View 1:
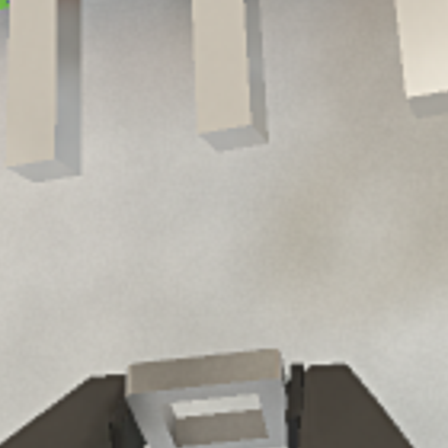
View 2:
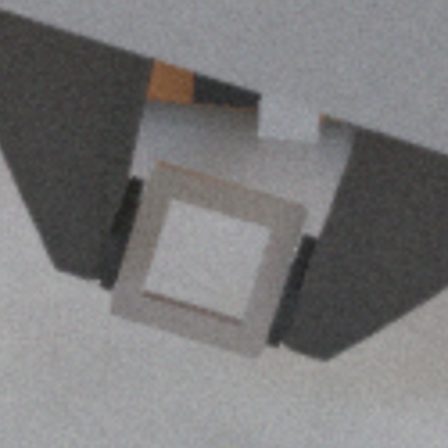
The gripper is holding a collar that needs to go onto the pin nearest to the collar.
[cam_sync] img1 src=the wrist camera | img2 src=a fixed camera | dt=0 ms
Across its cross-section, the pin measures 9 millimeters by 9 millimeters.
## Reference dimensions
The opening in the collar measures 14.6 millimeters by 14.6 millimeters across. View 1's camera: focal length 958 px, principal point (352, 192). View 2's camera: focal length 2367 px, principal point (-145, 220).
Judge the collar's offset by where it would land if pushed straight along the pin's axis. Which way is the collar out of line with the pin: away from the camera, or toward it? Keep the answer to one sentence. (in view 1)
It is out of line away from the camera.
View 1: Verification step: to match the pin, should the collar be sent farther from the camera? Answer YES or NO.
NO
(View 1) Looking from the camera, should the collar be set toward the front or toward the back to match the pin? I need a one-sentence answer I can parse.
It should be set toward the front.
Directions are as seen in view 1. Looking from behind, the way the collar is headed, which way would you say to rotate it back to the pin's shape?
Counterclockwise.
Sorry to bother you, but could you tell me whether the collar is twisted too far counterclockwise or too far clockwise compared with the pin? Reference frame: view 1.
Clockwise
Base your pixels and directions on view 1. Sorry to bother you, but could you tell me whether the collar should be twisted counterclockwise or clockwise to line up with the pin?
Counterclockwise
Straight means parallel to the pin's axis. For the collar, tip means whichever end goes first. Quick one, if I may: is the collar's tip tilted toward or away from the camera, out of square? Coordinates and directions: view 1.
Away
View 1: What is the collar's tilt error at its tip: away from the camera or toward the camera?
The tip is off by 21.5° away from the camera.
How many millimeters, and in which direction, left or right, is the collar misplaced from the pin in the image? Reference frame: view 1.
5 mm, left
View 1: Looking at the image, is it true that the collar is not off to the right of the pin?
Yes
